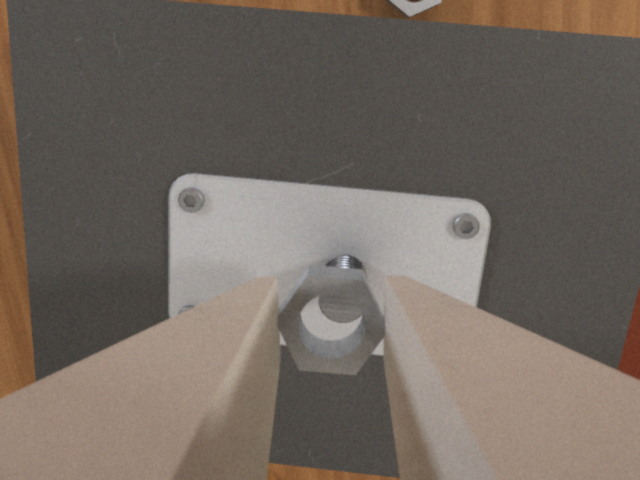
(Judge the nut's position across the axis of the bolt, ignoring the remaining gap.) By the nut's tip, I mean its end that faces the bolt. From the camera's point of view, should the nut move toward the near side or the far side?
Toward the far side.

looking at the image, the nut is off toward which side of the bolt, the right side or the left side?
the left side

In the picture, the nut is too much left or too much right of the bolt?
Too much left

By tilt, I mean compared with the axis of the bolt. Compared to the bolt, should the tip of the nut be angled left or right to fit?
Right.

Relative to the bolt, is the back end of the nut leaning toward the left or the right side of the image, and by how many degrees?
Toward the right side, 3 degrees

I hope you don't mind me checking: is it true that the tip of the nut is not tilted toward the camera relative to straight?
Yes

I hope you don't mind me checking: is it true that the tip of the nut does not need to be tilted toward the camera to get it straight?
No
